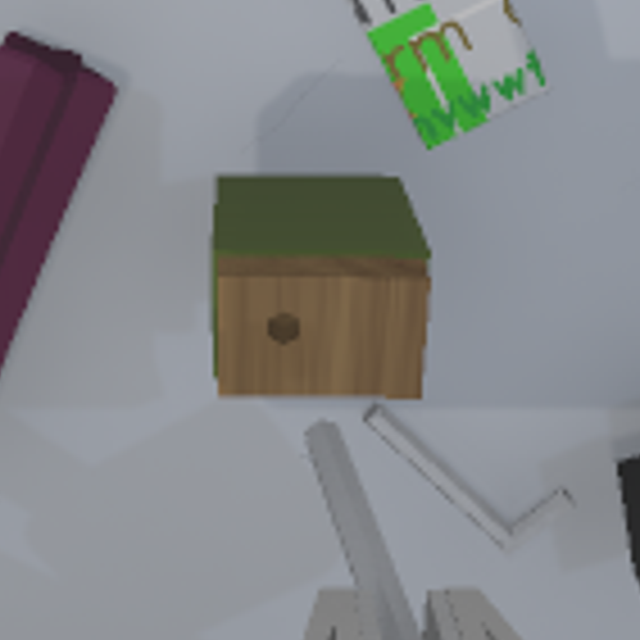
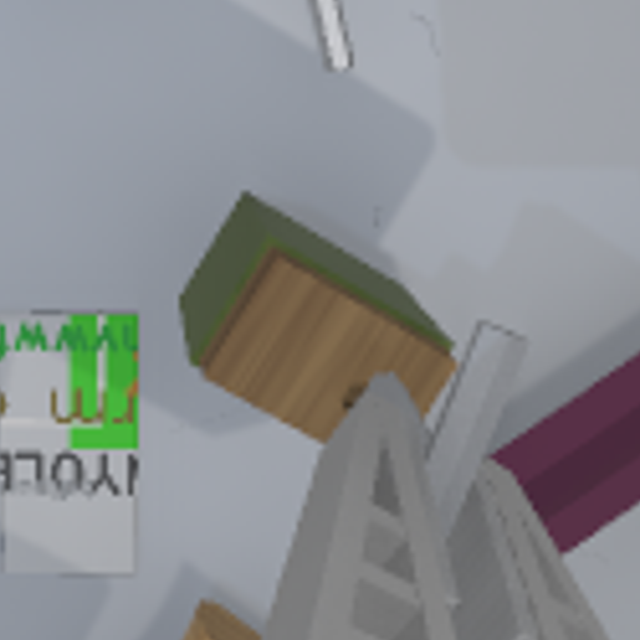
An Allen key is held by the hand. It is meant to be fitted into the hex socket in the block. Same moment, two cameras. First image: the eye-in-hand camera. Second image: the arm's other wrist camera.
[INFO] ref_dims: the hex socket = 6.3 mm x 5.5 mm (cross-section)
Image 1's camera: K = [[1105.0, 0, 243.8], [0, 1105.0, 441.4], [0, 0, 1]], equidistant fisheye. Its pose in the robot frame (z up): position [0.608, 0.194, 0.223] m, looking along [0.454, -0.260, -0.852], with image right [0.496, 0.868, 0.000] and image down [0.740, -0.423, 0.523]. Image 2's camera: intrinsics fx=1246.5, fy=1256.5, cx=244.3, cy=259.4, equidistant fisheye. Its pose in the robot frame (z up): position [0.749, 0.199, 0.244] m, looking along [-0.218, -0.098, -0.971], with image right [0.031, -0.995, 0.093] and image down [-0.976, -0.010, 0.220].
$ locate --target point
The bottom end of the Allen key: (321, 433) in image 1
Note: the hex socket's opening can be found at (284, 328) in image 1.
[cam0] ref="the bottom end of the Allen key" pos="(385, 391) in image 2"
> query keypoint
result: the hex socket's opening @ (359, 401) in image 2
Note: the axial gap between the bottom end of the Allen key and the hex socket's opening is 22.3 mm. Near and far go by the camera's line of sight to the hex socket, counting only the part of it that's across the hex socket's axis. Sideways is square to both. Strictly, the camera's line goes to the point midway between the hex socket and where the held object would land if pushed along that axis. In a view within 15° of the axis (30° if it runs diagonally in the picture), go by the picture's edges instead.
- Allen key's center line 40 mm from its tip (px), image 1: (385, 605)
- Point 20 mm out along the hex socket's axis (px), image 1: (288, 384)
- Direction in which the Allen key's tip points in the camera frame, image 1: [-0.15, -0.56, 0.82]
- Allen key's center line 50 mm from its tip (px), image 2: (430, 488)
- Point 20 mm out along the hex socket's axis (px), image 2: (383, 444)
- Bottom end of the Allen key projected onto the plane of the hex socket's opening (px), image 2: (357, 347)
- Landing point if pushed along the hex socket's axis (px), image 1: (313, 367)
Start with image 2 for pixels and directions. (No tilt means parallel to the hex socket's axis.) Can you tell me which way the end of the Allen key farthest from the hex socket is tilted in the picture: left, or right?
Left
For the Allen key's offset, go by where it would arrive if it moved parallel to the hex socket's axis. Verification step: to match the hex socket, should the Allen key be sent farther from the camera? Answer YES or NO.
YES
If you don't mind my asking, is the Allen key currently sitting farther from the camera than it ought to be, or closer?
closer
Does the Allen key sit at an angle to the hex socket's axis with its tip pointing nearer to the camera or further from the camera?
Further
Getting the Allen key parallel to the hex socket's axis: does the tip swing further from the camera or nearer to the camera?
Nearer
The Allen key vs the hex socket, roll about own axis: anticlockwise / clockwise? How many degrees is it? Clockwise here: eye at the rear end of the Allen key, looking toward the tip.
Unclear from this view: somewhere between 7.0 deg clockwise and 25.0 deg anticlockwise. I'd look again from closer, or from another side.
